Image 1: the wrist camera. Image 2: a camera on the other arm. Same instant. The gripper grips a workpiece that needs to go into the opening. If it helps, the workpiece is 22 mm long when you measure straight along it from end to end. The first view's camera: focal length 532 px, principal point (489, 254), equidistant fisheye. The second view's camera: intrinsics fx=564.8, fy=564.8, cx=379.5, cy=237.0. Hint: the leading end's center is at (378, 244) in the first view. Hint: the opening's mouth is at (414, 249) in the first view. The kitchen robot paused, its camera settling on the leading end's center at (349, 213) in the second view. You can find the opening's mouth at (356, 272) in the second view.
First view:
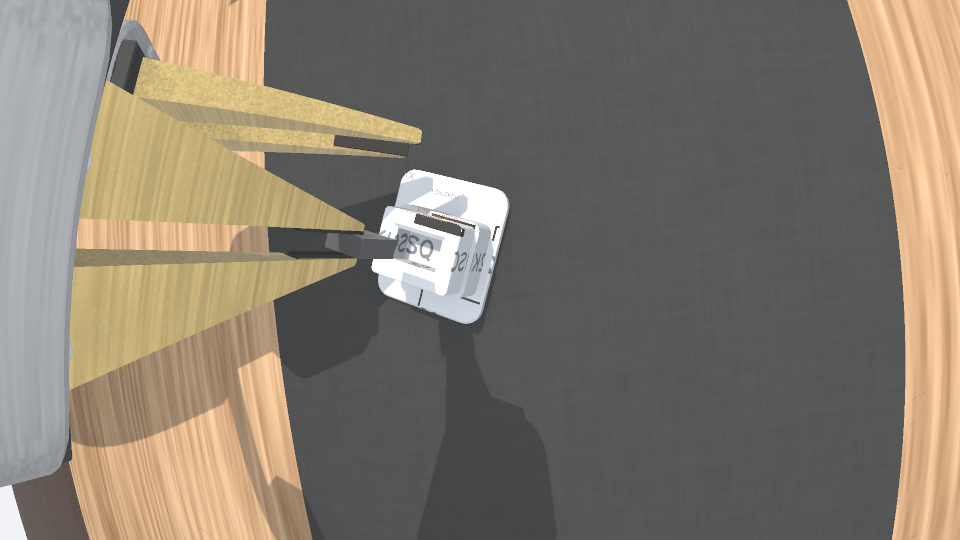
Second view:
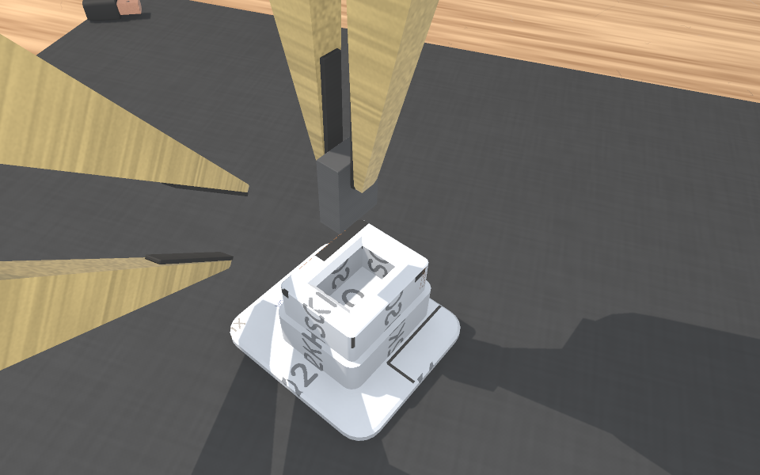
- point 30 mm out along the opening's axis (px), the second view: (356, 201)
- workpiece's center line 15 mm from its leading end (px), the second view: (348, 171)
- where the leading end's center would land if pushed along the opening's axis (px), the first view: (412, 245)
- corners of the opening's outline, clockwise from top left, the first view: (396, 227), (440, 240), (432, 272), (389, 258)
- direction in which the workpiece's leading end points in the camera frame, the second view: [-0.03, 0.68, 0.74]
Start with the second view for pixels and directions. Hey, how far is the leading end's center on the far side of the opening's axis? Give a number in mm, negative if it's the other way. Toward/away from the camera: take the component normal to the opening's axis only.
0
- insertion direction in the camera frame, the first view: [0.37, 0.00, 0.93]
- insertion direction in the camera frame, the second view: [-0.03, 0.68, 0.74]
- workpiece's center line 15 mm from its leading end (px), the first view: (354, 243)
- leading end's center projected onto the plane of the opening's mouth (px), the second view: (349, 272)
